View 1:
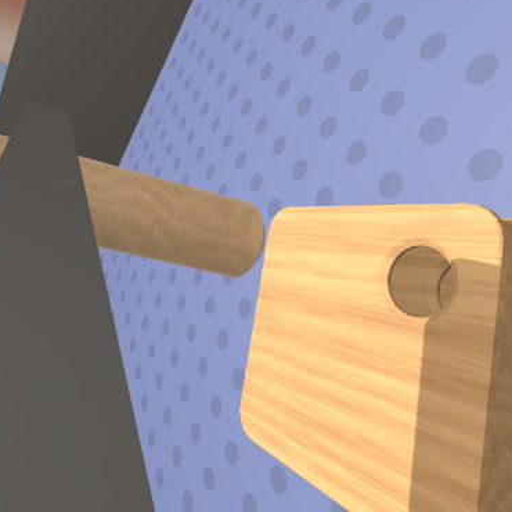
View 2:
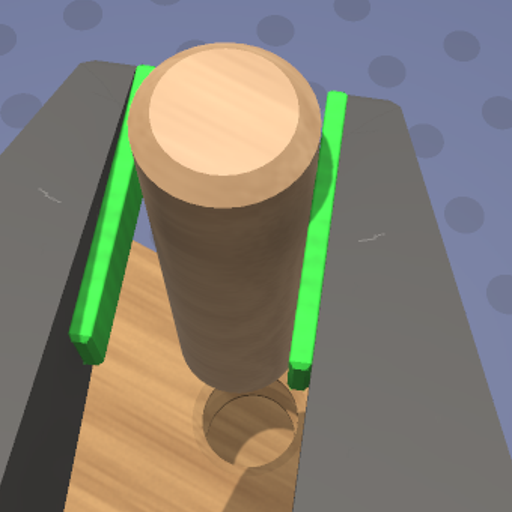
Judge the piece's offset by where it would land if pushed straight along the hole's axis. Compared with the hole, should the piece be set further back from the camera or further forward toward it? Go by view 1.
Further forward
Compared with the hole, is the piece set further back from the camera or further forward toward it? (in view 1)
Further back
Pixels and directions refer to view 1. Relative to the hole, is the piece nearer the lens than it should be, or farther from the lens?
Farther
